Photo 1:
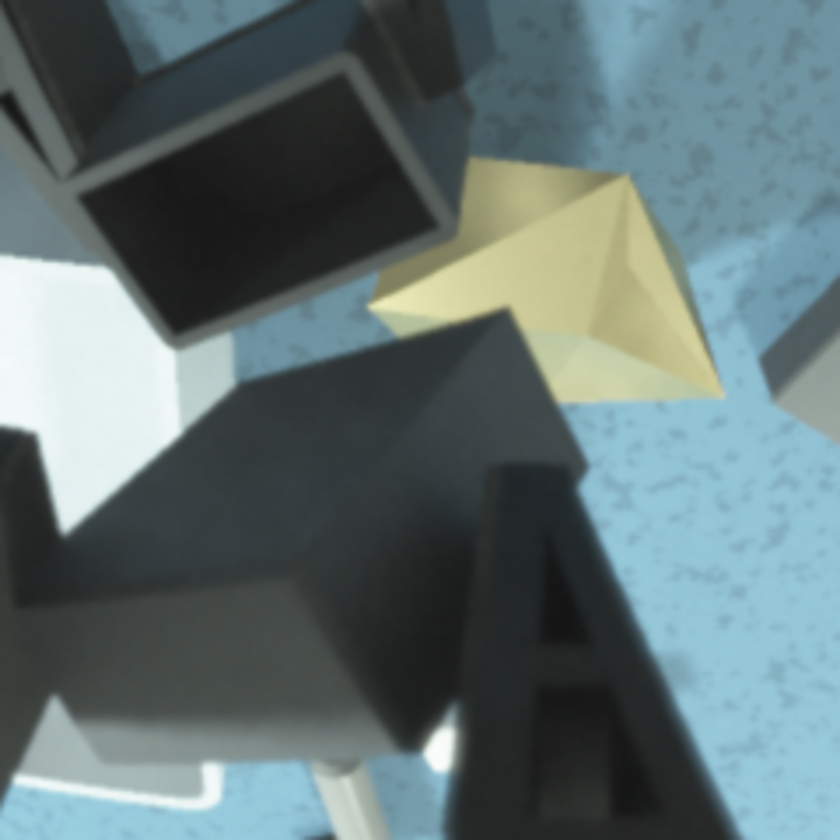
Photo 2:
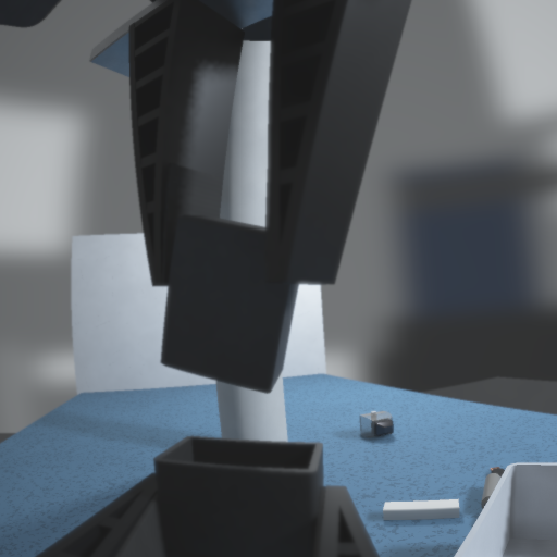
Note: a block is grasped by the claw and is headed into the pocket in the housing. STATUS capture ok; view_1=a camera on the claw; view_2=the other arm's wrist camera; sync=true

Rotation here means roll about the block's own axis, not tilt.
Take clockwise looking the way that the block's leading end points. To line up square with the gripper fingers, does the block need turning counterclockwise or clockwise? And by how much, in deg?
25.3° clockwise

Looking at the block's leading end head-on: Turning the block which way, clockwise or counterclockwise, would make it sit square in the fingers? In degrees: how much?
25.3° counterclockwise
